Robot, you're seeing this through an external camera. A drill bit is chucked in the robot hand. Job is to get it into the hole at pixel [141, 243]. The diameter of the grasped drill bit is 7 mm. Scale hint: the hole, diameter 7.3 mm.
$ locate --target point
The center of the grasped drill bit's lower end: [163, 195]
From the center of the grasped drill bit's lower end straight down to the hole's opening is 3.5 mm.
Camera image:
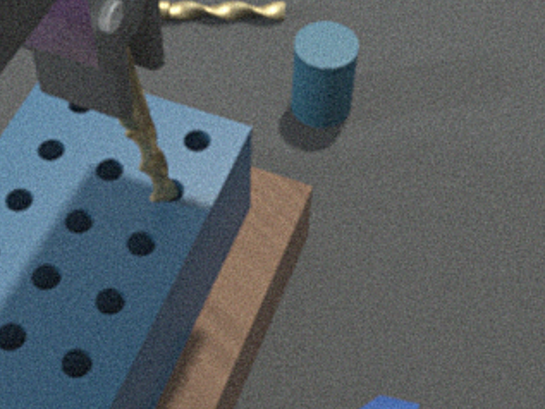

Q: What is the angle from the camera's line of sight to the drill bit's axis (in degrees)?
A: 25°

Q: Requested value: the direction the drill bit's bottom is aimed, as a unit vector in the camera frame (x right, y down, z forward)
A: [0.13, 0.47, 0.87]

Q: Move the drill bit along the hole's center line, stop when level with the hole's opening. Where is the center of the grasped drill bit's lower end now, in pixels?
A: [164, 203]

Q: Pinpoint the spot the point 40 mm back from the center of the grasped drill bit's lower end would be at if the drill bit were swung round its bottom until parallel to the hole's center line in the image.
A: [153, 90]

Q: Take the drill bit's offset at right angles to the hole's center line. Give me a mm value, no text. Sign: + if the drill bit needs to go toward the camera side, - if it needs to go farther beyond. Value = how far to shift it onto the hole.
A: 10.8

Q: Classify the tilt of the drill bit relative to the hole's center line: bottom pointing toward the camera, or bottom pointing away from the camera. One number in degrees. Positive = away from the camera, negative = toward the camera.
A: 11

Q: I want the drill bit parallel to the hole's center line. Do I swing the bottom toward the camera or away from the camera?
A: Toward

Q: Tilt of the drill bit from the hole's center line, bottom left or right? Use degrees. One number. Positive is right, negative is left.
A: 6
